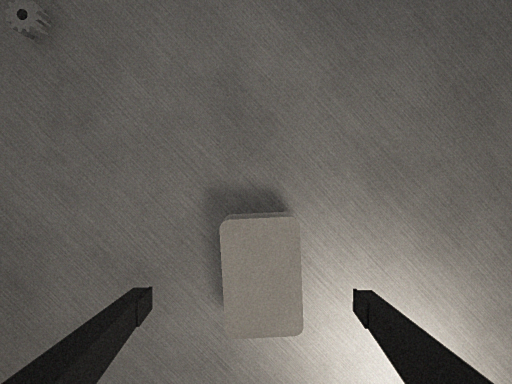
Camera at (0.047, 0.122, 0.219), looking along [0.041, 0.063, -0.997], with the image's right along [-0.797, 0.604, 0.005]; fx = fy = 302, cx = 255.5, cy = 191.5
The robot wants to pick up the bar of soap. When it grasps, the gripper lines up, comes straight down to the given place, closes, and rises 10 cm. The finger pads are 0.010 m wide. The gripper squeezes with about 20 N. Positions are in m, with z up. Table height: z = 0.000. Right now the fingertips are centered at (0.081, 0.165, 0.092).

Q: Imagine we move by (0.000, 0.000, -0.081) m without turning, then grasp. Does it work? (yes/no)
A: yes
